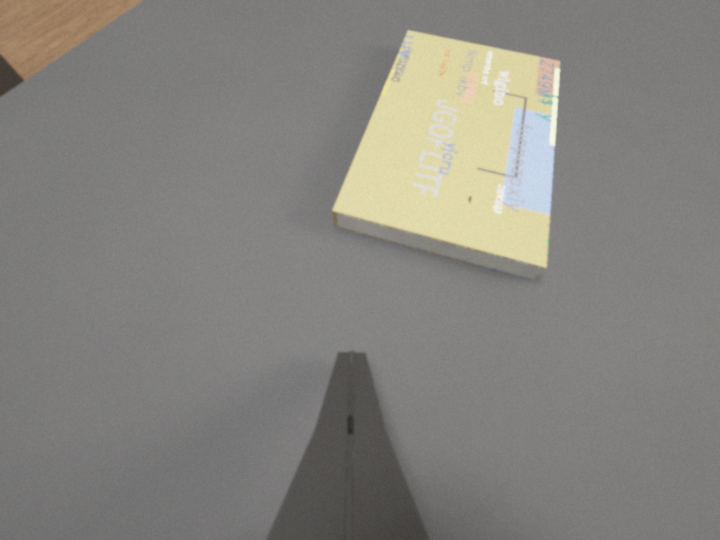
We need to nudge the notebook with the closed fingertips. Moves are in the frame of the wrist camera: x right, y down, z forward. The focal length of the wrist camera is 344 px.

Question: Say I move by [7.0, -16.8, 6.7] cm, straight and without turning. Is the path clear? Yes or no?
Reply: No
